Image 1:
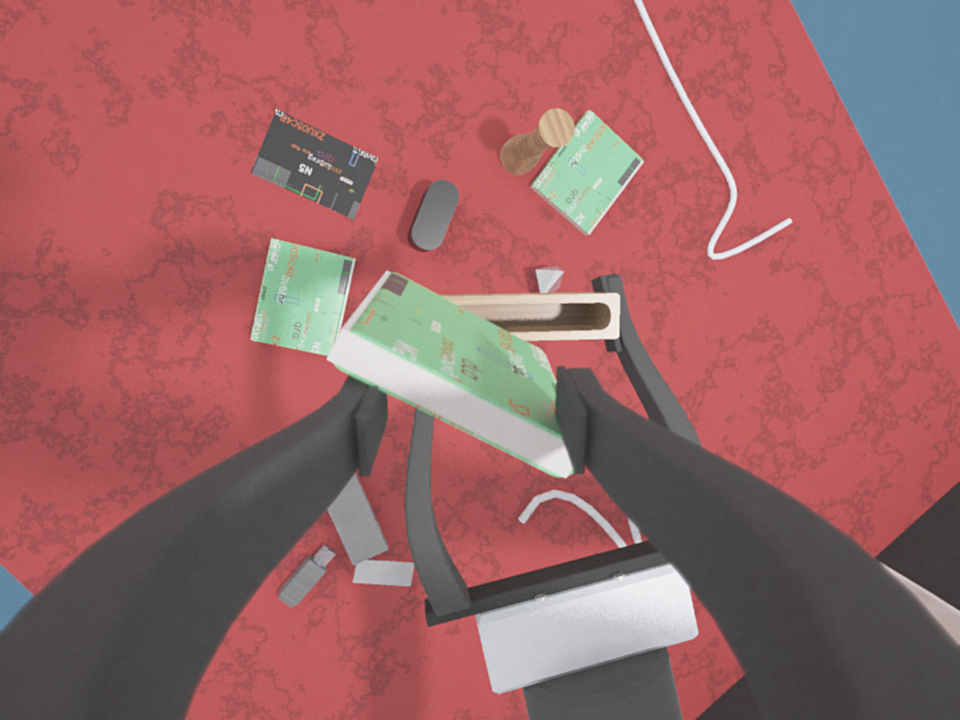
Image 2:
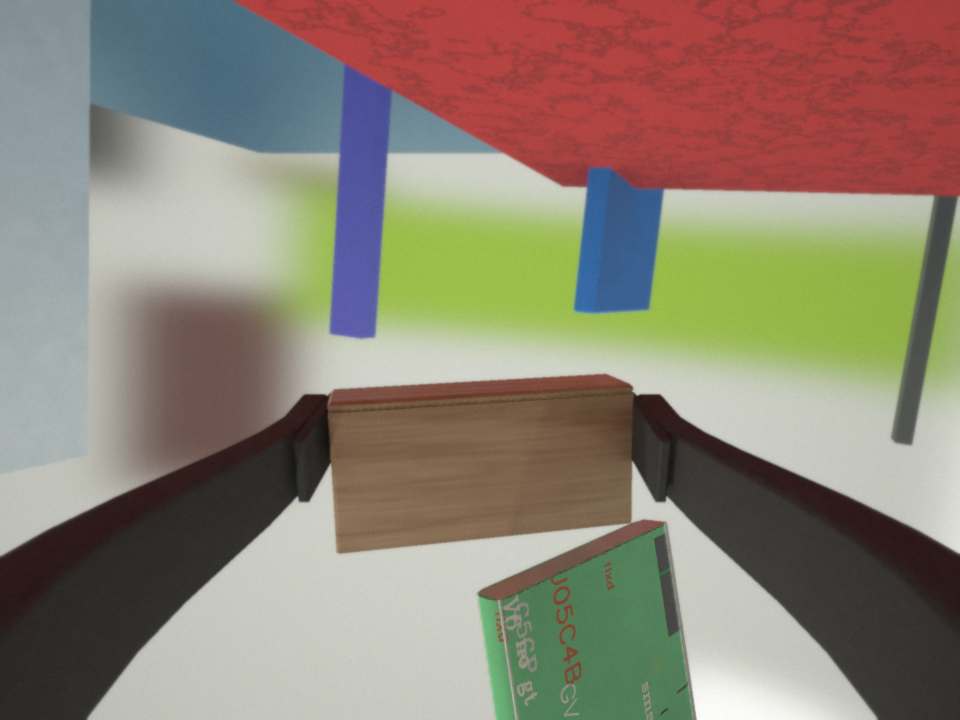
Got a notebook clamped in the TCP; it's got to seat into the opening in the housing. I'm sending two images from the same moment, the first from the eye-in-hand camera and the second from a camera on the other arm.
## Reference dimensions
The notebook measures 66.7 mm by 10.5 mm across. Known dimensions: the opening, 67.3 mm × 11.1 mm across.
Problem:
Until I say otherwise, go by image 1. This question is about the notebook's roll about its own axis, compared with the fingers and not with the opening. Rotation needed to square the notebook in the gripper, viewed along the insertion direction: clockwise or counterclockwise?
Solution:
Counterclockwise
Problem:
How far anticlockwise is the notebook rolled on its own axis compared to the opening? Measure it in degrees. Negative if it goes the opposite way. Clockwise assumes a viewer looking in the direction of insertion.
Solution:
-29
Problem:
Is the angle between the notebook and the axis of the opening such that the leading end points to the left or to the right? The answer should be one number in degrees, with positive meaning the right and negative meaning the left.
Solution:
5
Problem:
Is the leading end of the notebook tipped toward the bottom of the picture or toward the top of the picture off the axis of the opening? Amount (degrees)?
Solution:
Up, 10°
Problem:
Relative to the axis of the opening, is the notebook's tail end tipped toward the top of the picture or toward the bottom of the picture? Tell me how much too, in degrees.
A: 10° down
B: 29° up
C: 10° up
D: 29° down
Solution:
A
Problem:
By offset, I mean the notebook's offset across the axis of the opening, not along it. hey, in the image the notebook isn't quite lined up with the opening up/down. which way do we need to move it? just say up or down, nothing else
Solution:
up
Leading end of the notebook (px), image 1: [463, 324]
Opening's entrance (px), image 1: [526, 317]
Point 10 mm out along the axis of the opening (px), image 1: [531, 319]
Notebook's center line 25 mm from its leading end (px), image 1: [463, 342]
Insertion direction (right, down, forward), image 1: [-0.11, -0.12, 0.99]
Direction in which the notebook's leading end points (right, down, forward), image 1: [-0.02, -0.30, 0.95]
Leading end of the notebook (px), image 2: [580, 554]
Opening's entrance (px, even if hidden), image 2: [484, 523]
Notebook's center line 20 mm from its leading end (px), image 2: [591, 629]
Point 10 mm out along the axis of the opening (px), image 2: [485, 560]
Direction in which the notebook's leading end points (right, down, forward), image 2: [-0.15, -0.99, 0.01]
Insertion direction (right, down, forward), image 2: [-0.02, -0.99, -0.15]
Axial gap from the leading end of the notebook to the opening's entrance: 10.7 mm
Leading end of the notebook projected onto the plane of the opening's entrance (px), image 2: [580, 515]
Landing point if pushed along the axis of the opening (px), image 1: [461, 322]
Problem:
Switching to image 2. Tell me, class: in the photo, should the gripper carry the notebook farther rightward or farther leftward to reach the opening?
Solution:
It should carry it farther leftward.
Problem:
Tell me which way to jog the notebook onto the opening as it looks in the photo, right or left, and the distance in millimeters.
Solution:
Left, 24.9 millimeters
